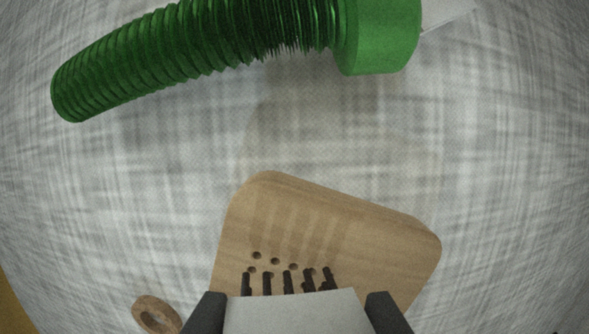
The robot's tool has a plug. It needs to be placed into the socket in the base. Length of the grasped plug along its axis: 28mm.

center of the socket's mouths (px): (290, 274)
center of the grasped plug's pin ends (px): (286, 280)
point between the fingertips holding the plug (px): (296, 316)
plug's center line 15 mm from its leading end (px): (293, 324)
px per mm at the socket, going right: 3.7
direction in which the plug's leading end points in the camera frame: [-0.13, -0.23, 0.96]
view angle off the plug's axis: 41°
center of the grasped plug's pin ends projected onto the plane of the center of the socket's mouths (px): (287, 273)
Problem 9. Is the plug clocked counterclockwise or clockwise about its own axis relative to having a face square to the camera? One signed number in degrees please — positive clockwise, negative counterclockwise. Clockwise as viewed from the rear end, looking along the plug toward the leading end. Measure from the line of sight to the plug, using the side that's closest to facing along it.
+5
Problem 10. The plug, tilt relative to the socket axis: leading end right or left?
left
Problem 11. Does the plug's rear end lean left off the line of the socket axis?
no
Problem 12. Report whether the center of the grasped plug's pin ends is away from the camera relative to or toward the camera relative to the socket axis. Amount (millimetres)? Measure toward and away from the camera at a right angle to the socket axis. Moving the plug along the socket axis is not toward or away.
0 mm
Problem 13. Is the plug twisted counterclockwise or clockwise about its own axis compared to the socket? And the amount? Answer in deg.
counterclockwise, 19°
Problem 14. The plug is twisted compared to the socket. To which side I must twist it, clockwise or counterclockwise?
Clockwise
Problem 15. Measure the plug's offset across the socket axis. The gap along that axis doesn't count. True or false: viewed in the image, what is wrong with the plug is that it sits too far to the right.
False
